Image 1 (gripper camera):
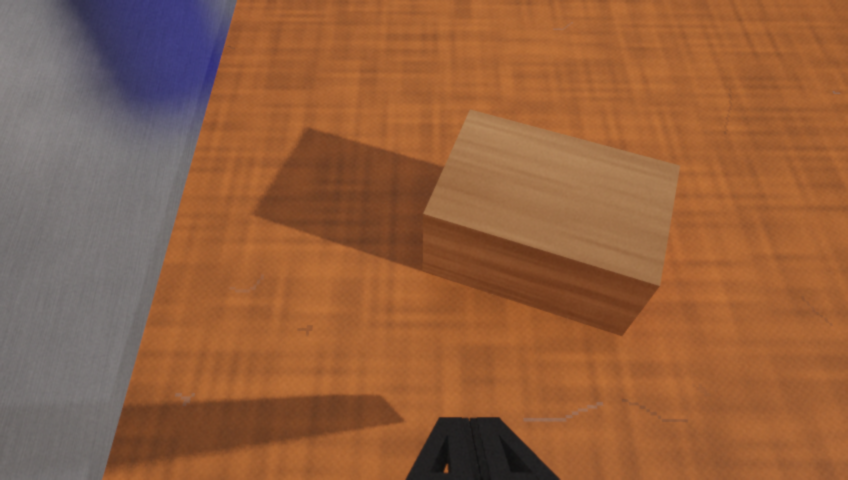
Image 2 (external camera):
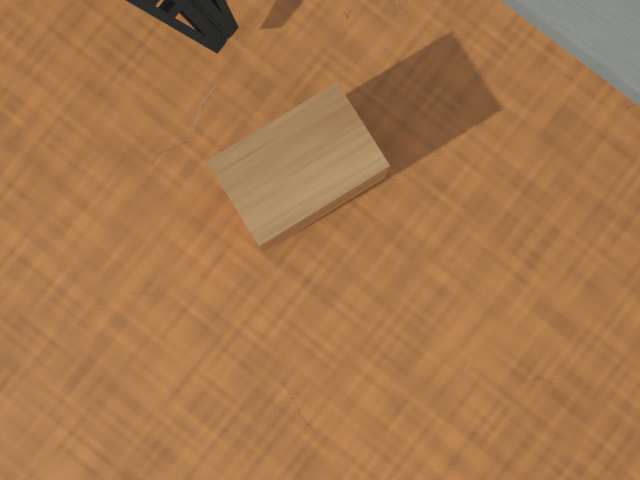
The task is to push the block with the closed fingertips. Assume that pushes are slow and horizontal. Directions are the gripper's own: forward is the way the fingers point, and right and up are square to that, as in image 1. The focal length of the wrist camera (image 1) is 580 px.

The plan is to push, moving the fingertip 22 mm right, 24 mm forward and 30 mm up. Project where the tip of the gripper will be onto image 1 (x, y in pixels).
(553, 263)

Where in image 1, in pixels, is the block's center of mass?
(545, 221)

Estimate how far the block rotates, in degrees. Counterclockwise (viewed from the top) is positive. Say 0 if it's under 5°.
15

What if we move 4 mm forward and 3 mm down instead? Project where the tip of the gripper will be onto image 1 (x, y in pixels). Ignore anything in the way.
(466, 432)
